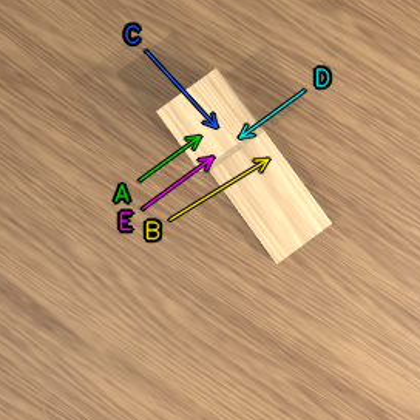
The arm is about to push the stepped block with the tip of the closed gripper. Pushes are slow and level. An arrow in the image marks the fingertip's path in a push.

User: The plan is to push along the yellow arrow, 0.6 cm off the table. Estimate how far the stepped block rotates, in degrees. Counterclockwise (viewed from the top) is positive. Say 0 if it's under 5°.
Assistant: 42

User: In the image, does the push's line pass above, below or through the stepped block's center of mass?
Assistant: Below it

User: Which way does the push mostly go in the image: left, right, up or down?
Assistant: right

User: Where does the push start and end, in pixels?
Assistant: From (169, 220) to (268, 159)
